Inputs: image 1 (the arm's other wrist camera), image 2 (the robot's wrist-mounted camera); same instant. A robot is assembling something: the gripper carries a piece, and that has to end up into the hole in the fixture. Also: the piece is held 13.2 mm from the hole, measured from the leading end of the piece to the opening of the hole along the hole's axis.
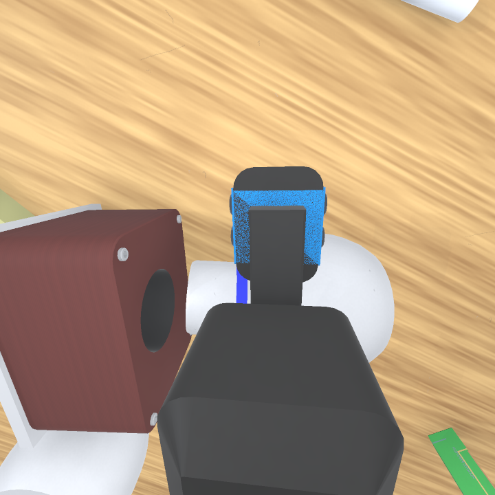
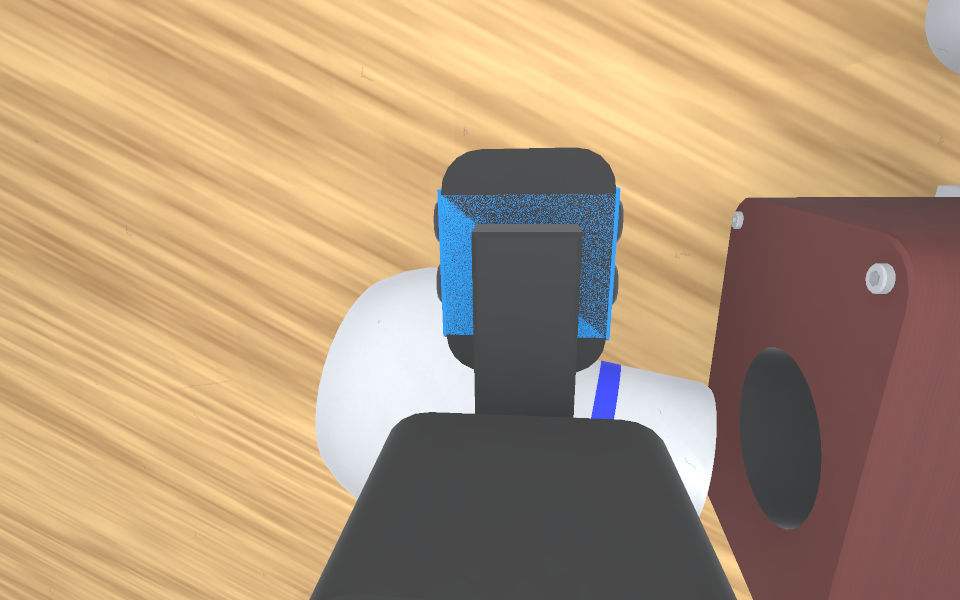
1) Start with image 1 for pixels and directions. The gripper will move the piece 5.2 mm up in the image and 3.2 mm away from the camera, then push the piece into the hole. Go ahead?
No. That move goes the wrong way. Tilt the piece's rear end 11° towards the camera, pivoting on its tip. Shift the piece 5.2 mm down in the image and 3.2 mm away from the camera. Then guide it straight in.
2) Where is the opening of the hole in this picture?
(160, 308)
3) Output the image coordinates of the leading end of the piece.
(190, 295)
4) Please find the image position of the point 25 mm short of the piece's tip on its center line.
(252, 297)
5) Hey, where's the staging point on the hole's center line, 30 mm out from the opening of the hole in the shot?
(232, 309)
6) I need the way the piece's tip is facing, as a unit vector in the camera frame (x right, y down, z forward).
[-0.99, -0.06, -0.13]
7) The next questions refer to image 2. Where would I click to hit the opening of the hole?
(773, 433)
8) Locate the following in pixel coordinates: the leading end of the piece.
(695, 455)
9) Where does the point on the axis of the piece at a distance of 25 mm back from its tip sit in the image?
(570, 423)
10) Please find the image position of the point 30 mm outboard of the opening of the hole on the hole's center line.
(610, 422)
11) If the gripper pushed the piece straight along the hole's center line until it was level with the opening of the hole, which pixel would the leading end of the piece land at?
(768, 461)
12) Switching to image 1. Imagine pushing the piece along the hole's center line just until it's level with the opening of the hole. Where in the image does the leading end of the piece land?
(158, 295)
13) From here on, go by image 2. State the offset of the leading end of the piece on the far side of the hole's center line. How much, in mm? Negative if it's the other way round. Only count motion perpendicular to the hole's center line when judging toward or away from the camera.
3.2
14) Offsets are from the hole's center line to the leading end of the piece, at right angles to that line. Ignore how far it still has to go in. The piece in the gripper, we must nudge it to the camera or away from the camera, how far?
To the camera, 3.2 mm.
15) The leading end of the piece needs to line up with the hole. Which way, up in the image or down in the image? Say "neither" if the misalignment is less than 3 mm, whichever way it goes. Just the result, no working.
Up
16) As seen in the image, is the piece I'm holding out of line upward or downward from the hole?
downward
